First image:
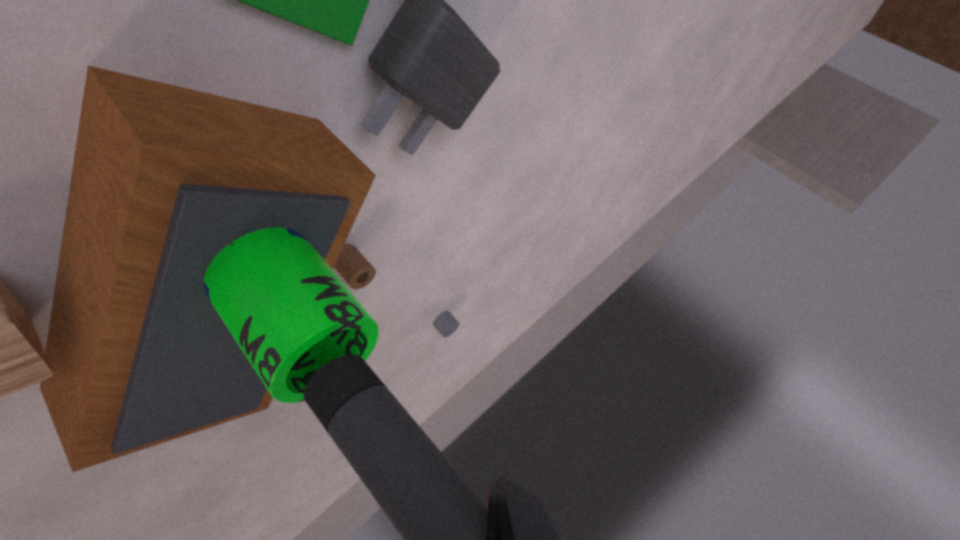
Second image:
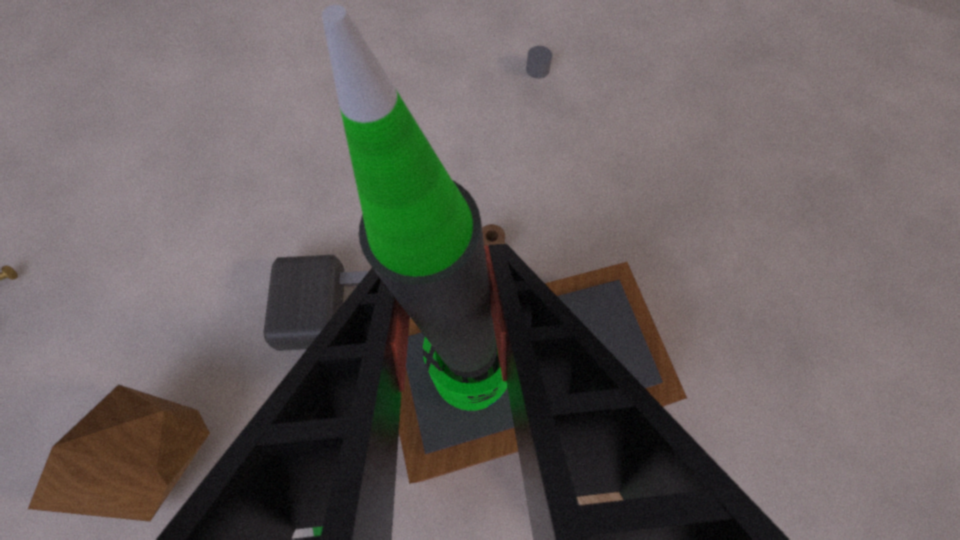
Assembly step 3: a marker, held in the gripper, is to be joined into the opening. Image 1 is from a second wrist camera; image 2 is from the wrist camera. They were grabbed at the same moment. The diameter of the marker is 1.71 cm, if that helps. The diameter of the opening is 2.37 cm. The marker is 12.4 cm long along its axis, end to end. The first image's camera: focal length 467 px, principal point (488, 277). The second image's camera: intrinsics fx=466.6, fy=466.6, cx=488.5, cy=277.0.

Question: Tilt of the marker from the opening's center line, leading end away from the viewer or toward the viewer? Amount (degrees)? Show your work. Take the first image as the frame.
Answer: Leading end at (333, 377)
30 mm back along its center line: (402, 467)
If it were straight, that would be at (402, 471)
The difference has a component of 2.3 px toward the viewer
At about 1.01 px/mm, that's 2.3 / 1.01 = 2.3 mm
Its tail end leans asin(2.3 / 30) = 4° that way, so its leading end points away from the viewer
So: away, 4°
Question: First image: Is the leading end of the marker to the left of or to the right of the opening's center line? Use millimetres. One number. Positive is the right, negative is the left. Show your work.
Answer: Leading end at (333, 377), opening at (329, 361)
Gap along the axis ≈ 5.5 mm
Pushed straight in, it lands at (322, 362)
Its miss has a component of 6.2 px to the left
Scale that way ≈ 4.08 px/mm
Offset = 6.2 / 4.08 = 1.5 mm
So: -1.5
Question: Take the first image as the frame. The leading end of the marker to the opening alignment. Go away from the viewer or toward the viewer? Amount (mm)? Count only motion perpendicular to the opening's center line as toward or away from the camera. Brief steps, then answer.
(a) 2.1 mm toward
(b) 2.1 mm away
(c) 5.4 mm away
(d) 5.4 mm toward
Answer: The first image: leading end at (333, 377), opening at (329, 361)
The second image: leading end at (470, 351), opening at (470, 347)
Let g be the gap along the axis, d the offset away from the first image's camera, and s the offset to the right in the first image
s ≈ -1.5 mm
In the first image it looks 3.9 mm out along the axis: 0.88 g + 0.47 d = 3.9
In the second image it looks -1.1 mm out along the axis: 0.25 g + 0.76 d + 0.6 s = -1.1
Solving: g = 5.5 mm, d = -2.1 mm
So: b
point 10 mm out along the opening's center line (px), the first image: (349, 389)
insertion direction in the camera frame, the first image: [-0.66, -0.64, 0.39]
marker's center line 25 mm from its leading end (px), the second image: (463, 333)
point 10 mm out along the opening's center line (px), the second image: (469, 339)
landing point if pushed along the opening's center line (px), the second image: (470, 355)
